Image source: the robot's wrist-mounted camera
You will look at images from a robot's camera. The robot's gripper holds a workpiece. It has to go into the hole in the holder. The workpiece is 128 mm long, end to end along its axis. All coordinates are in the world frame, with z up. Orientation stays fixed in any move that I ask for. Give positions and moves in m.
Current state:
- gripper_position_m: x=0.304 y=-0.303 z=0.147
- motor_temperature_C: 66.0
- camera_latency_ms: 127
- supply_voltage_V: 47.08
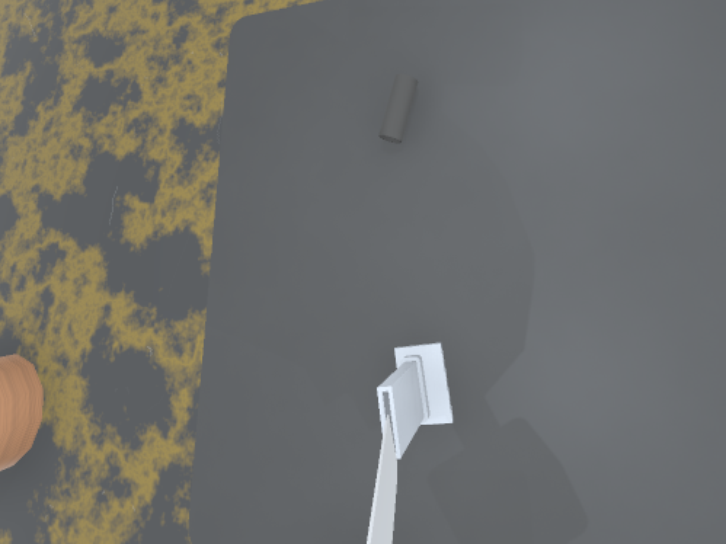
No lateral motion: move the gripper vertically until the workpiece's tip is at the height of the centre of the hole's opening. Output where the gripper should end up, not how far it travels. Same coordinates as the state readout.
x=0.304 y=-0.303 z=0.143
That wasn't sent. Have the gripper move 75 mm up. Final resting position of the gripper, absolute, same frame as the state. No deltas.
x=0.304 y=-0.303 z=0.222
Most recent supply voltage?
47.08 V
